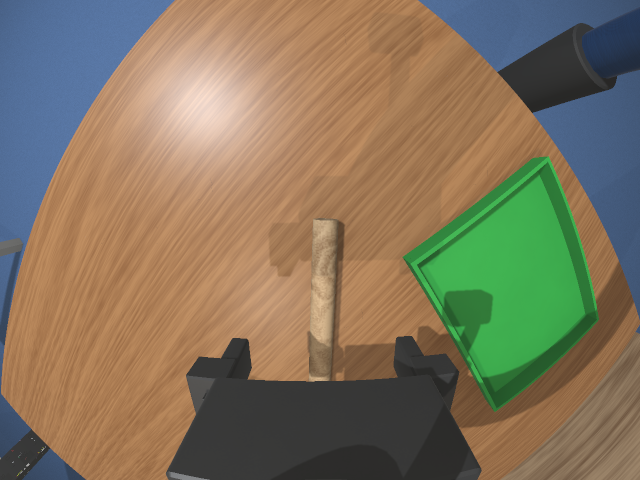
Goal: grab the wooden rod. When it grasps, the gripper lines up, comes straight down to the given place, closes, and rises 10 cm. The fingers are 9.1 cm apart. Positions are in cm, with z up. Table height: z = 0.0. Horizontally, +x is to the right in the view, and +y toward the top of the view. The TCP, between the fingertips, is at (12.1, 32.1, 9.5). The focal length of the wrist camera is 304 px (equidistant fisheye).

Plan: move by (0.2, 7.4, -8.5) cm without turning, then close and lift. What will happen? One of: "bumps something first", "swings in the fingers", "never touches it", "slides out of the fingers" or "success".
success

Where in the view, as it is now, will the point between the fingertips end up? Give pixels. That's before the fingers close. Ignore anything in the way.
(323, 221)

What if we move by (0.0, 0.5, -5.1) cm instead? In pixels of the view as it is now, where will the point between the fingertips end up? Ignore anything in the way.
(322, 315)

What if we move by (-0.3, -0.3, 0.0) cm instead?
(317, 359)
